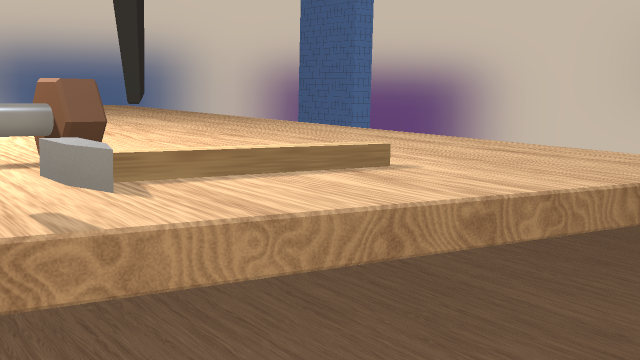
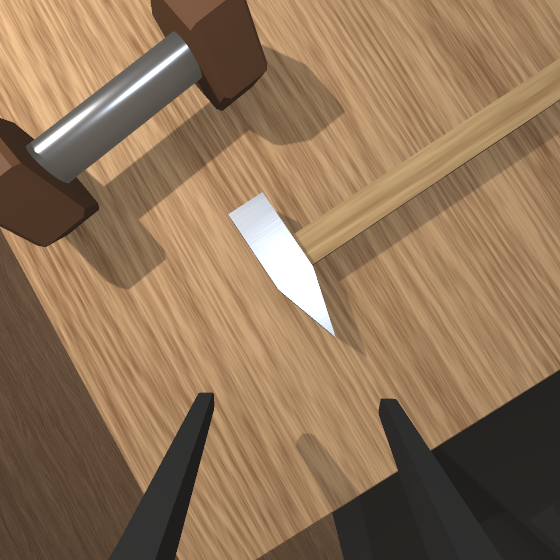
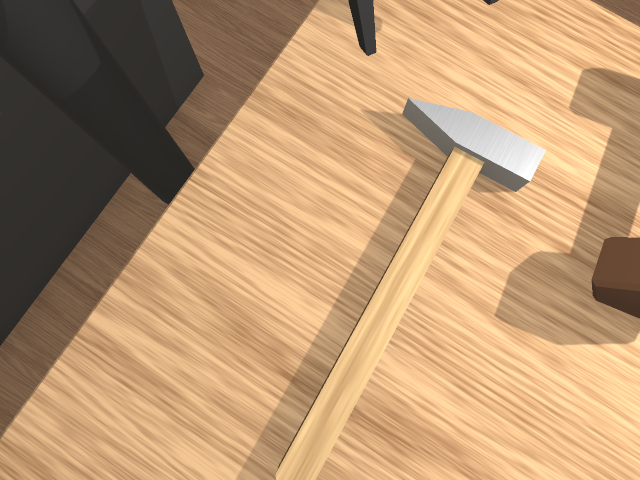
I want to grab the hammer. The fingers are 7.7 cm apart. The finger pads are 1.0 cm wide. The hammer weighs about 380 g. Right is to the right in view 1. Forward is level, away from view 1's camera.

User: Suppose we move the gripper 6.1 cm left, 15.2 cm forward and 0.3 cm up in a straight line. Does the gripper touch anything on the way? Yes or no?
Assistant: No
